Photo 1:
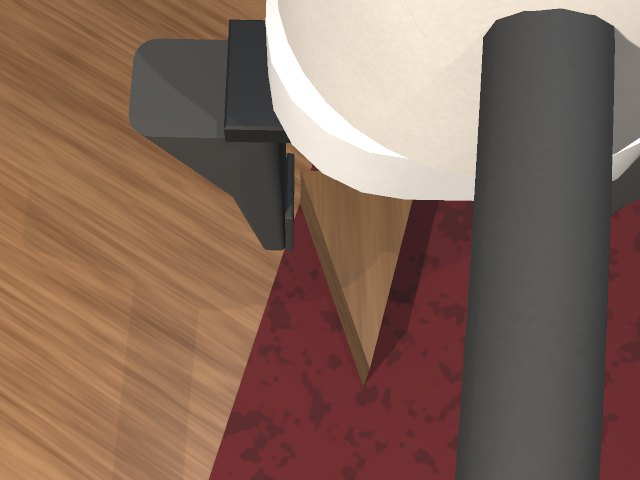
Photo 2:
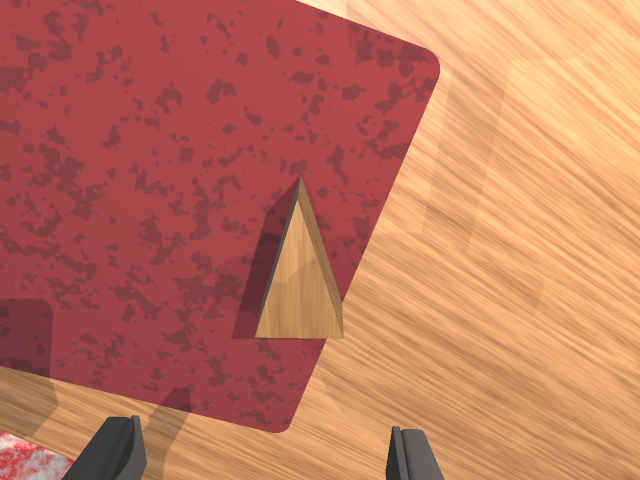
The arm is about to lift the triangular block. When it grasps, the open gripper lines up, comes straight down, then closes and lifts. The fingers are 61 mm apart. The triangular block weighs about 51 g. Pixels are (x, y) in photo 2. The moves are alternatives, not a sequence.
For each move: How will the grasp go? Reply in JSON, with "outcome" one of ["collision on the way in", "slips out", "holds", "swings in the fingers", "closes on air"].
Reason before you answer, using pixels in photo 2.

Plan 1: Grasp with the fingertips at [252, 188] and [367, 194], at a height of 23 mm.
Way in: clear.
The fingers overlap it by 14 mm from their tips.
Width at the pads: 5 mm
Once gripped, the pads press on it about 15° from head-on.
Weight: about 51 g
Center of mass: [300, 278], 53 mm horizontally from the middle of where it's gripped
The pads can hold that.
Answer: {"outcome": "holds"}

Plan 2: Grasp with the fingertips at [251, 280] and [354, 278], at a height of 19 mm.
Way in: clear.
The fingers overlap it by 19 mm from their tips.
Width at the pads: 39 mm
Once gripped, the pads press on it about 15° from head-on.
Weight: about 51 g
Center of mass: [300, 278], 0 mm horizontally from the middle of where it's gripped
The pads can hold that.
Answer: {"outcome": "holds"}

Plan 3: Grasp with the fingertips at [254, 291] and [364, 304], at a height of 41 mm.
Way in: clear.
Between the pads: nothing. They close 4 mm short of it.
Answer: {"outcome": "closes on air"}

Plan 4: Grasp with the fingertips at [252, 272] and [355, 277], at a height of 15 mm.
Way in: clear.
The fingers overlap it by 22 mm from their tips.
Width at the pads: 38 mm
Once gripped, the pads press on it about 15° from head-on.
Weight: about 51 g
Center of mass: [300, 278], 1 mm horizontally from the middle of where it's gripped
The pads can hold that.
Answer: {"outcome": "holds"}

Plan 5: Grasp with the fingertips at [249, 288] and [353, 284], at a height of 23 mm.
Way in: clear.
The fingers overlap it by 14 mm from their tips.
Width at the pads: 40 mm
Once gripped, the pads press on it about 15° from head-on.
Weight: about 51 g
Center of mass: [300, 278], 3 mm horizontally from the middle of where it's gripped
The pads can hold that.
Answer: {"outcome": "holds"}

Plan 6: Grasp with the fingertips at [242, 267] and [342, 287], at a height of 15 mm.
Way in: clear.
The fingers overlap it by 23 mm from their tips.
Width at the pads: 40 mm
Once gripped, the pads press on it about 15° from head-on.
Weight: about 51 g
Center of mass: [300, 278], 3 mm horizontally from the middle of where it's gripped
The pads can hold that.
Answer: {"outcome": "holds"}
